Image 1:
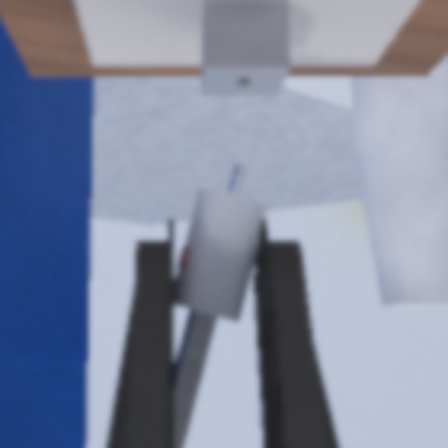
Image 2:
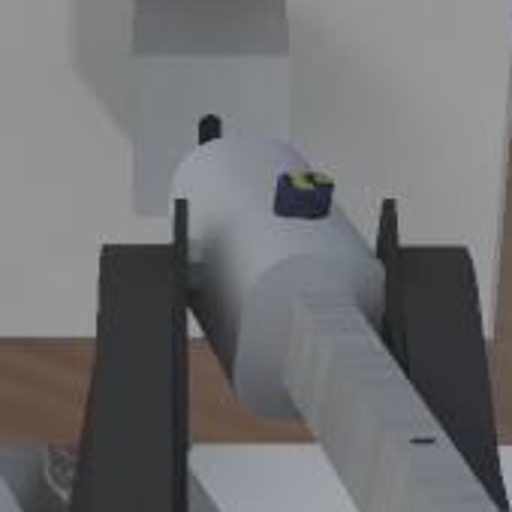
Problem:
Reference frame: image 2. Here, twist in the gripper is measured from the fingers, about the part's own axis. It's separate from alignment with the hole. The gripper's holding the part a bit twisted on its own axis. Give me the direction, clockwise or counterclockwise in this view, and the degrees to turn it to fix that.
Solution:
Counterclockwise, 7.9°
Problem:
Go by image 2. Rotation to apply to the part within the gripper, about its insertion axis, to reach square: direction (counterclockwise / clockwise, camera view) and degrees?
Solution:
counterclockwise, 7.9°
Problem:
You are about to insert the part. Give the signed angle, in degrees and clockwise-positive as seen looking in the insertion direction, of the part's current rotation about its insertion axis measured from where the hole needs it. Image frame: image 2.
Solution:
+8.5°
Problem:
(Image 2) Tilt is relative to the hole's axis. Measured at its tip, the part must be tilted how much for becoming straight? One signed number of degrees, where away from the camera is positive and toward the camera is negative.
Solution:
-4.7°
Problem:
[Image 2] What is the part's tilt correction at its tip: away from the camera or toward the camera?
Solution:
The tip needs 4.7° toward the camera.
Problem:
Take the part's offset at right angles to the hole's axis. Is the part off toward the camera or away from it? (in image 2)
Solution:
toward
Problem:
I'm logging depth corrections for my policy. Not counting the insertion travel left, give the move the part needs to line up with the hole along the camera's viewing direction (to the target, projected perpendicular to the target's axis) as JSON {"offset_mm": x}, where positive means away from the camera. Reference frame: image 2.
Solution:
{"offset_mm": 3}
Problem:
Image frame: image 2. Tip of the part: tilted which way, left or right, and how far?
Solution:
15.1° to the left
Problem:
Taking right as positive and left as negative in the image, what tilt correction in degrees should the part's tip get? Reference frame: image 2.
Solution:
15.1°
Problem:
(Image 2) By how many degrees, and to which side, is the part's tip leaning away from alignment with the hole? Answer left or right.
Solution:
15.1 degrees, left
